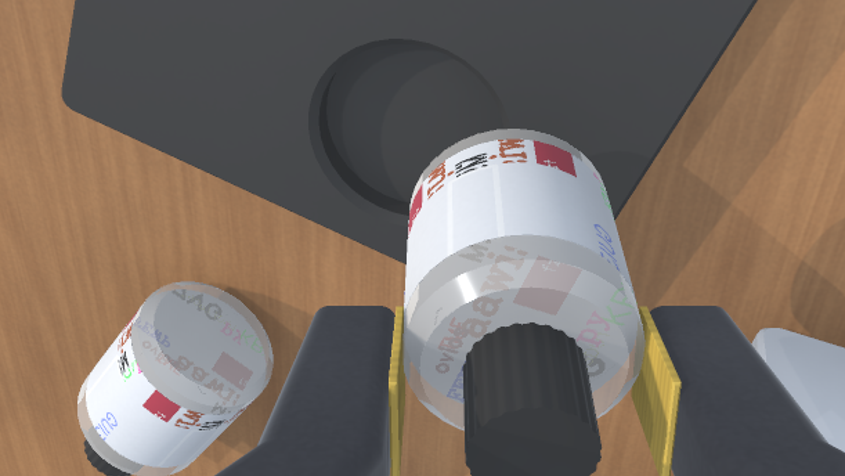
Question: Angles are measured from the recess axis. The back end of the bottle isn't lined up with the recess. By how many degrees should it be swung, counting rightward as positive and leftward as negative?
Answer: -11.9°
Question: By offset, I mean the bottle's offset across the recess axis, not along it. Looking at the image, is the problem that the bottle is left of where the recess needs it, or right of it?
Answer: It's right of it.
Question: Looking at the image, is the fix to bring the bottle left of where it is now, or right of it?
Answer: The fix is to bring it left.
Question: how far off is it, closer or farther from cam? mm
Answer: closer, 6 mm
